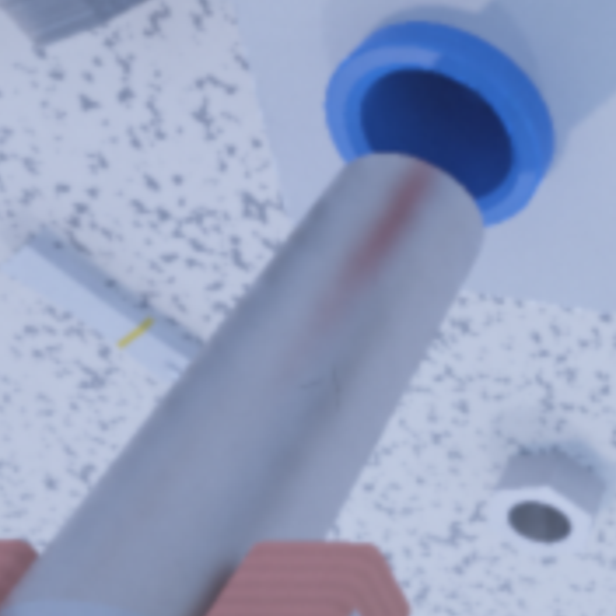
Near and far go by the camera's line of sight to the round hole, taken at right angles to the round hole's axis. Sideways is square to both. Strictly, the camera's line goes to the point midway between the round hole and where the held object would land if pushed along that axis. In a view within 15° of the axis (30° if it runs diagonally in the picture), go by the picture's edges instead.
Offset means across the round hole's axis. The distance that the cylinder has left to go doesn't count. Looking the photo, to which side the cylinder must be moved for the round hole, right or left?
Left
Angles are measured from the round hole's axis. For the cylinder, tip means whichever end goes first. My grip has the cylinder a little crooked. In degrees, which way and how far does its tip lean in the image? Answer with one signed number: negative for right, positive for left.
2°
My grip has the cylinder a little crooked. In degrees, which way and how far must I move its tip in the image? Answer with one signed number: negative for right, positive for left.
-2°
